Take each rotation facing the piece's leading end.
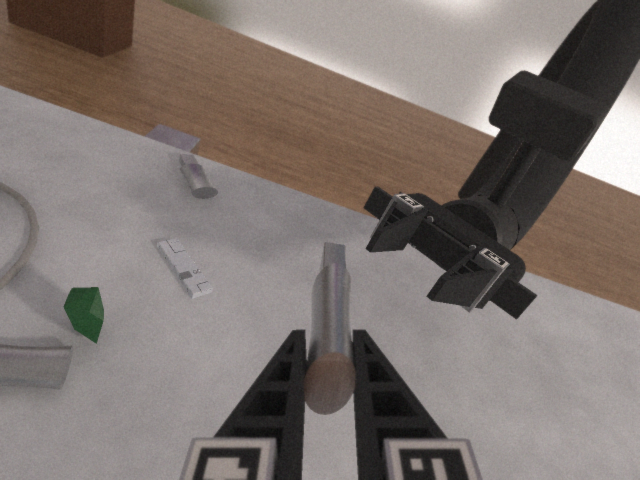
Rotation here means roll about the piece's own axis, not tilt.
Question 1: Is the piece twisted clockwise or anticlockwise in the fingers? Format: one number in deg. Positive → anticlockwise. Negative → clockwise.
10
